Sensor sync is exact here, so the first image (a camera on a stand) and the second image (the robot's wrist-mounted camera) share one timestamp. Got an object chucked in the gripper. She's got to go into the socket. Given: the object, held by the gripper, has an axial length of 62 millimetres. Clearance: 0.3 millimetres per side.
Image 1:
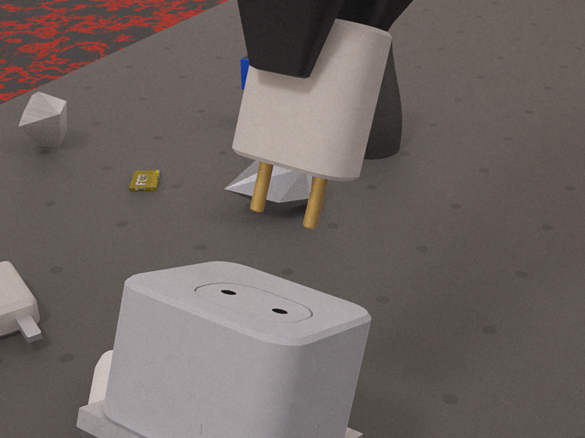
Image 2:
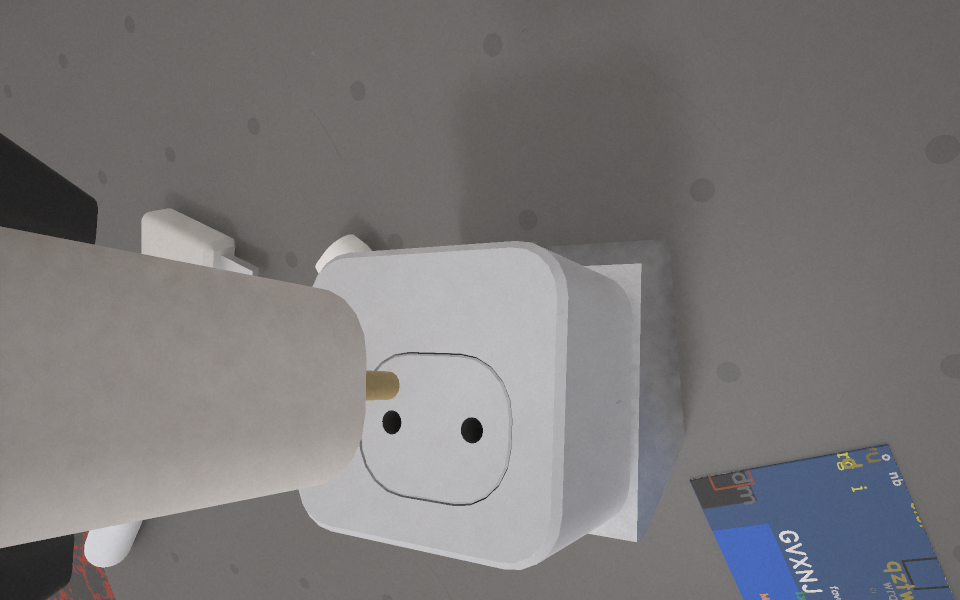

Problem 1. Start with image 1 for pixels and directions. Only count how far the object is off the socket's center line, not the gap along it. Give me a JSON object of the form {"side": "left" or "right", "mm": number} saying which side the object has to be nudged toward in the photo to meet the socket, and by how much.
{"side": "left", "mm": 3.7}
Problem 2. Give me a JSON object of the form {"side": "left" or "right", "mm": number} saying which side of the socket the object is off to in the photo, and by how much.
{"side": "right", "mm": 3.7}
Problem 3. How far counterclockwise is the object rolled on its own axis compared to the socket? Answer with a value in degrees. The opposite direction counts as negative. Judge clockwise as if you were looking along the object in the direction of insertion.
+3
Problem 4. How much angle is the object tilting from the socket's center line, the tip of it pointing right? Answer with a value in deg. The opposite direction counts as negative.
-1
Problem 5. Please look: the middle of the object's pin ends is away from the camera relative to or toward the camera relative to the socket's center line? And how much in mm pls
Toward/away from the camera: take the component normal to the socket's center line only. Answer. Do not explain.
7.2 mm away
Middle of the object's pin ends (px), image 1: [282, 219]
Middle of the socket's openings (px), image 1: [253, 301]
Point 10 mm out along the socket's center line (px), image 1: [260, 270]
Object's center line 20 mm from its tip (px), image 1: [296, 156]
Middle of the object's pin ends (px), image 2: [342, 385]
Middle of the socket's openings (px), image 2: [430, 426]
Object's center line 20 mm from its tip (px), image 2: [244, 385]
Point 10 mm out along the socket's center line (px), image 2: [399, 429]
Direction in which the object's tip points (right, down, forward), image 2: [0.48, 0.11, 0.87]
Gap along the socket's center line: 25.6 mm
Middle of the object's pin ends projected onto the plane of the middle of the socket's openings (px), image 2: [430, 385]
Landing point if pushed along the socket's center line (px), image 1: [266, 297]
